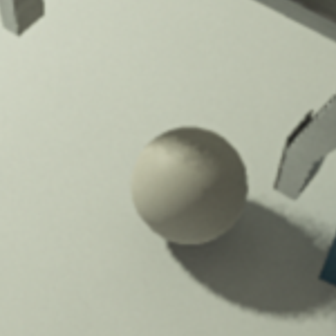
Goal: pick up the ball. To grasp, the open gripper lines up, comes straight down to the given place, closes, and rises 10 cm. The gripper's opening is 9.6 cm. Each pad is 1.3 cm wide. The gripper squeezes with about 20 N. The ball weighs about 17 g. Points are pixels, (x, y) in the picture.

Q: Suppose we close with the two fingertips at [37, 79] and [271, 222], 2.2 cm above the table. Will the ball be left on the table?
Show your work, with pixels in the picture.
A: Way in: clear.
The fingers overlap it by 1.6 cm from their tips.
Width at the pads: 3.7 cm
Once gripped, the pads press on it about 10° from head-on.
Weight: about 17 g
Center of mass: [189, 185], 0.2 cm horizontally from the middle of where it's gripped
The pads can hold that.
Answer: No.
